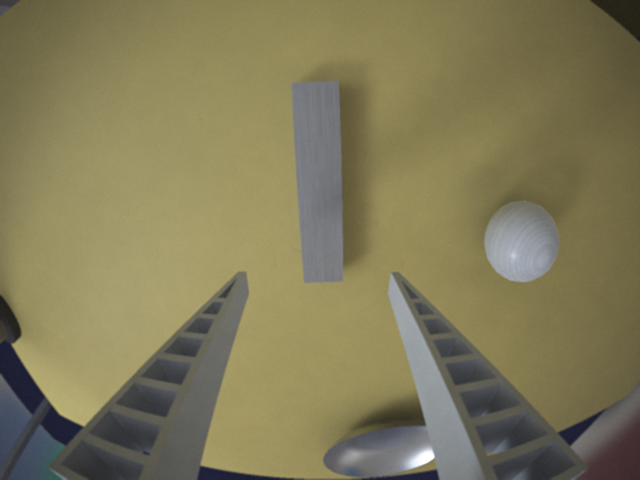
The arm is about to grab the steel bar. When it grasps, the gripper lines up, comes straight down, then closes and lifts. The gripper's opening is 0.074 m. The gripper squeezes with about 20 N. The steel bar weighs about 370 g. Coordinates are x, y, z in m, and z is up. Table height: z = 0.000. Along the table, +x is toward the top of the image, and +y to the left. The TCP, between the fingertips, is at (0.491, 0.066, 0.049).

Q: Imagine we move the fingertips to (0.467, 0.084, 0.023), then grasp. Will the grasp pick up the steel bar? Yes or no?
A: No

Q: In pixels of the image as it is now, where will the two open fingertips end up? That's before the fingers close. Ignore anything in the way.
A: (233, 292) and (348, 293)

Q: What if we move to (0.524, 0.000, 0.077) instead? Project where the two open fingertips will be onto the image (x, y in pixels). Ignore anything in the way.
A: (394, 246) and (539, 245)

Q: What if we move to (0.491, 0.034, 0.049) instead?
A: (308, 283) and (444, 281)

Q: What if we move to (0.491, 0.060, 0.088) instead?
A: (241, 332) and (421, 331)
